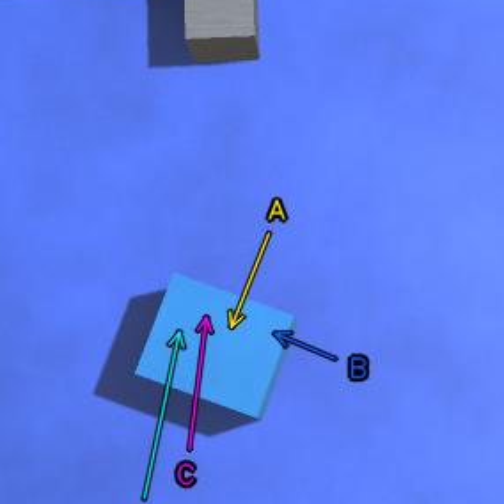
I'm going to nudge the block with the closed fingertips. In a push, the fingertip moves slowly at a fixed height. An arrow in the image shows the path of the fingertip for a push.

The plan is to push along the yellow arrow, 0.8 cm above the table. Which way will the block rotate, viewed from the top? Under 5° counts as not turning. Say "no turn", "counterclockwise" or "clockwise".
no turn
